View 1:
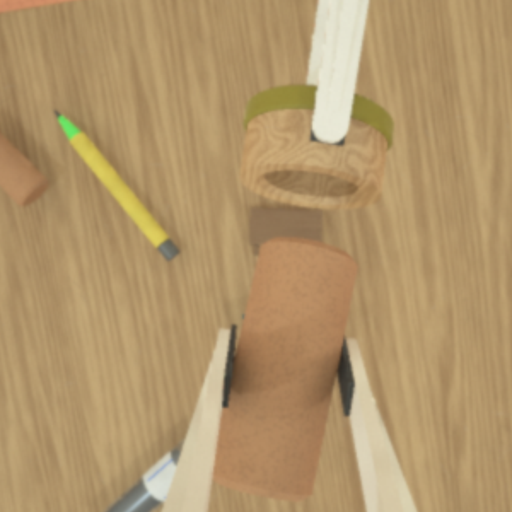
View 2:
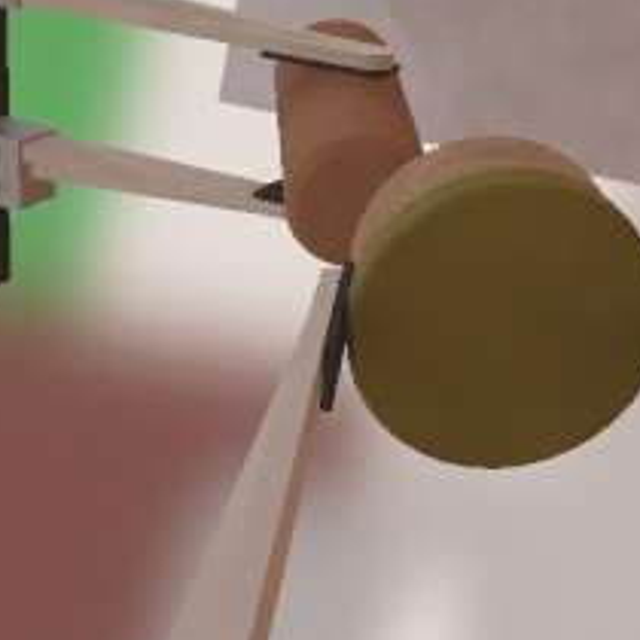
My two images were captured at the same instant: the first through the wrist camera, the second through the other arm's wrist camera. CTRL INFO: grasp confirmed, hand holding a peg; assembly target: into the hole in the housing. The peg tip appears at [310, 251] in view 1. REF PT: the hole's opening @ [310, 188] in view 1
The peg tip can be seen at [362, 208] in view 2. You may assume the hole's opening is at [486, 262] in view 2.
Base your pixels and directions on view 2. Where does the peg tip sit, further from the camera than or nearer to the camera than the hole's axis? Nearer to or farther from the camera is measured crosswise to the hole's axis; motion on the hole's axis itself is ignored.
Nearer

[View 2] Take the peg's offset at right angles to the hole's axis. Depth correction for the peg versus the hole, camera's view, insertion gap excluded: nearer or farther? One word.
farther

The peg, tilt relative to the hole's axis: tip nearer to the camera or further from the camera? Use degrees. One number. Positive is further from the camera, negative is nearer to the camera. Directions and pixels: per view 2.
5

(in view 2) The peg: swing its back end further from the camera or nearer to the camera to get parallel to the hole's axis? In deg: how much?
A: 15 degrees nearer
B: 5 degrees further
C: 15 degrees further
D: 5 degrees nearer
B

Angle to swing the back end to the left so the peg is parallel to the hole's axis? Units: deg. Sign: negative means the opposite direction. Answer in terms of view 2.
-1

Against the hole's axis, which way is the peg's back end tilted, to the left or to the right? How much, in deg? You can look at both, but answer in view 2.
1 degree left

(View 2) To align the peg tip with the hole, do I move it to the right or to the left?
Right
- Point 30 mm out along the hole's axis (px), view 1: [297, 281]
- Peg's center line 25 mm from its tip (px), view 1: [291, 337]
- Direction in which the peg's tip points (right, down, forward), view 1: [0.21, -0.95, 0.21]
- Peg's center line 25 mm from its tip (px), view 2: [350, 149]
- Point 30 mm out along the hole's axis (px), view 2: [462, 192]
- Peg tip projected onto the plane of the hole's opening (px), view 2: [370, 266]
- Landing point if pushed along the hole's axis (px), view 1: [321, 170]

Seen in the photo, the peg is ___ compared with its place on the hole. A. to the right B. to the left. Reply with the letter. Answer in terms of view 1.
A

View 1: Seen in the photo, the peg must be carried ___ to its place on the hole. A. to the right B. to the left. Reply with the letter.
B

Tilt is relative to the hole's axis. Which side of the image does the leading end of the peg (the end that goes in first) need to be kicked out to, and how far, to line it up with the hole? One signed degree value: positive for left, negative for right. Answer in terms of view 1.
4°
